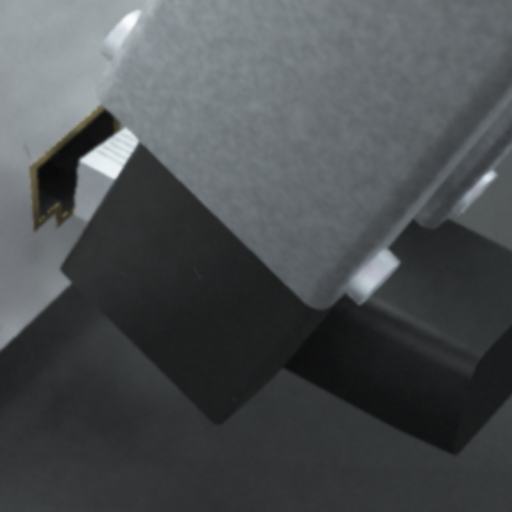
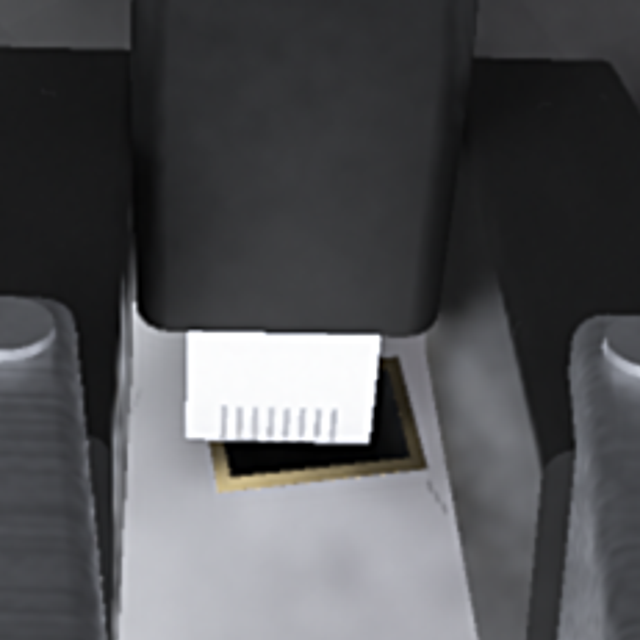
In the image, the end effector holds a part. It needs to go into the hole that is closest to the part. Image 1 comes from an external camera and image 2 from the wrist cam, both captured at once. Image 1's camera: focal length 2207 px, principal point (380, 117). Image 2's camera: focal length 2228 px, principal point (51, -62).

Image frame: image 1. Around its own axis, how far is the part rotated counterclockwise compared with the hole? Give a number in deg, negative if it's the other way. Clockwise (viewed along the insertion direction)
-9
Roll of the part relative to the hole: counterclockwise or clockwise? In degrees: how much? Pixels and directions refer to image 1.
Clockwise, 9 deg
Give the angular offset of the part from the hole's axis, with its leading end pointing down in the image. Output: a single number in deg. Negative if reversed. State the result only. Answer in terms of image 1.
0
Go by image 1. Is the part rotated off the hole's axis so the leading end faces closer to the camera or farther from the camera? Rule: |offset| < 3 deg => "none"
none
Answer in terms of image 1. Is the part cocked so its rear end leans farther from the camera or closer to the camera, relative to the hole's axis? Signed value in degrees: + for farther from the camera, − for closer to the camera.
2
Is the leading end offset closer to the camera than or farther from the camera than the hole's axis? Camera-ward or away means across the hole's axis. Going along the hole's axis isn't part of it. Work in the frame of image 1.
Farther
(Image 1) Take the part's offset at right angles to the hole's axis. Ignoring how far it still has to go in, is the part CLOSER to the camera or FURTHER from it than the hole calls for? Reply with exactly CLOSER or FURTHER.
FURTHER
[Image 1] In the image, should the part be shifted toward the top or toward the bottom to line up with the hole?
Toward the bottom
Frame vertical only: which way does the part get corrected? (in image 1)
Toward the bottom
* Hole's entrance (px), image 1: (76, 160)
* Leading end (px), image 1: (111, 160)
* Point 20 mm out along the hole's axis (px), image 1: (242, 244)
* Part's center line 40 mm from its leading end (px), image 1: (458, 340)
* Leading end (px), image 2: (276, 399)
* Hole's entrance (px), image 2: (310, 423)
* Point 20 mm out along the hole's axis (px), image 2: (329, 237)
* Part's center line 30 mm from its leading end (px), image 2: (293, 89)
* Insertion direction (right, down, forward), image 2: [0.02, 0.71, 0.71]
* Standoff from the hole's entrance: 2 mm
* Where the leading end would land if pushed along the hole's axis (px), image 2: (274, 420)
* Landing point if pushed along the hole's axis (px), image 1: (91, 150)
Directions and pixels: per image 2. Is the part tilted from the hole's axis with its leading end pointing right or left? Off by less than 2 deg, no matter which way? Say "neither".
neither
